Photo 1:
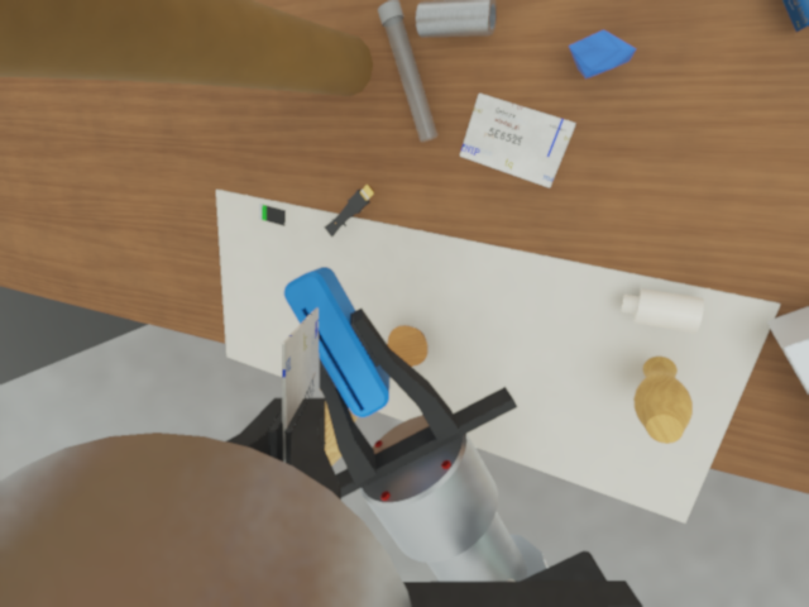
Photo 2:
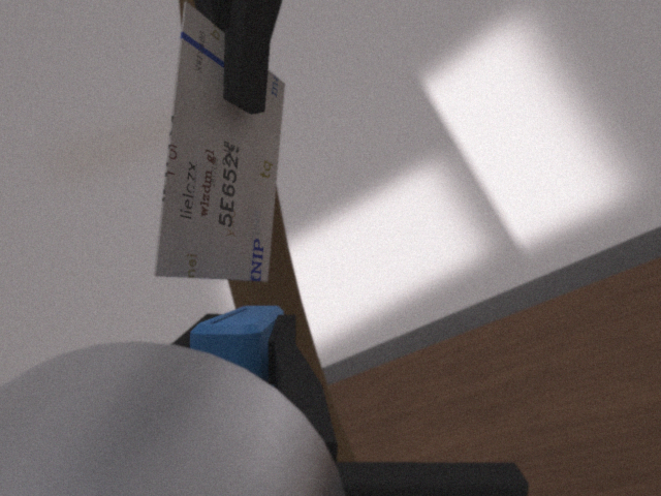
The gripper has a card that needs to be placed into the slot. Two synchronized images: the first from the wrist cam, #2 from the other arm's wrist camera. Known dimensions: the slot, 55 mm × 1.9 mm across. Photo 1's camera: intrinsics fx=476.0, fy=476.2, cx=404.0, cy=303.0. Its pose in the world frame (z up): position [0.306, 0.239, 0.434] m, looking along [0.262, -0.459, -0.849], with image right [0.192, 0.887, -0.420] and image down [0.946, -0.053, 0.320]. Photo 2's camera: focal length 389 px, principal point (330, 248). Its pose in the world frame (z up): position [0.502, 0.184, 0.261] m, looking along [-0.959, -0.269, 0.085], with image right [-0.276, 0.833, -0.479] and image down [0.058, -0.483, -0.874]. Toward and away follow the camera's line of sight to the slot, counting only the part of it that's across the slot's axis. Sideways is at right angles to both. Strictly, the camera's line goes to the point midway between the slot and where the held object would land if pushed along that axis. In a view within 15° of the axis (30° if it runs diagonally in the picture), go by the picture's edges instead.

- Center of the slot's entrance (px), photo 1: (333, 360)
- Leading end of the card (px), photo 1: (318, 369)
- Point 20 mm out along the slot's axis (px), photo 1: (327, 372)
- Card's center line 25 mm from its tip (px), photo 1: (311, 384)
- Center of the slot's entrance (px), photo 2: (232, 314)
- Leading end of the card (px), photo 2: (220, 279)
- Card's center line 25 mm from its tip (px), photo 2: (227, 210)
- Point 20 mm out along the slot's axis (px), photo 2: (233, 257)
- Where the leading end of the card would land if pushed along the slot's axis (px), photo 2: (219, 313)
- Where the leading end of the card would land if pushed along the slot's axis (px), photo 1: (322, 362)

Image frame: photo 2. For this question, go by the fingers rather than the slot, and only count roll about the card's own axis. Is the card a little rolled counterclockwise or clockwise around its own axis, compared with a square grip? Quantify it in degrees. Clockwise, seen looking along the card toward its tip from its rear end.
0 degrees

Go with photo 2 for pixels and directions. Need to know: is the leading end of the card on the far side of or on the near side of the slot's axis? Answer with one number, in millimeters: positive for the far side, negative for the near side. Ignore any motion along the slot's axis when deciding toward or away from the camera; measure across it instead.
+3.0

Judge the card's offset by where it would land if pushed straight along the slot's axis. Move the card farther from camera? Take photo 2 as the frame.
No

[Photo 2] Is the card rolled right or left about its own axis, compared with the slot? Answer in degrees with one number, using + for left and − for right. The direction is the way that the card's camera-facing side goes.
+29

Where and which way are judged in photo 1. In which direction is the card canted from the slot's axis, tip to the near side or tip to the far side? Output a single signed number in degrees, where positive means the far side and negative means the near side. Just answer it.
+3

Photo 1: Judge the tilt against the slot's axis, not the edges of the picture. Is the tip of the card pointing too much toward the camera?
No
